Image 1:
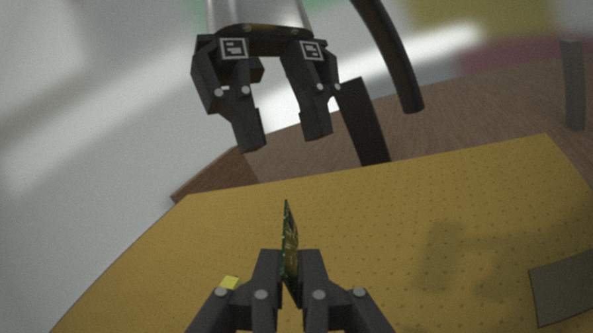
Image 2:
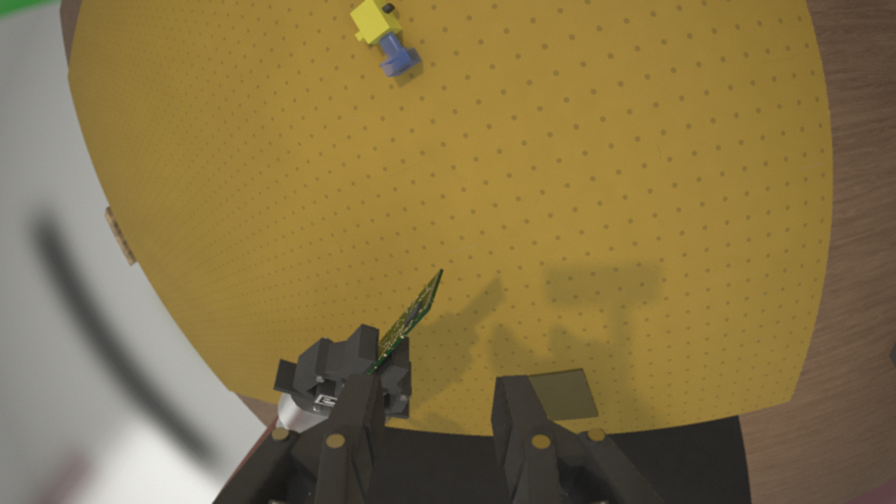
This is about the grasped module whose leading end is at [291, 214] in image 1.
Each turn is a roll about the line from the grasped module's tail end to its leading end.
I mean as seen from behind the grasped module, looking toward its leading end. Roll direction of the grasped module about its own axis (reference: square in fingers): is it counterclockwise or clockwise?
Counterclockwise

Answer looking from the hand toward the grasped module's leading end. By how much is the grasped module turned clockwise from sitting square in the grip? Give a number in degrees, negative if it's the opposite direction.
-17
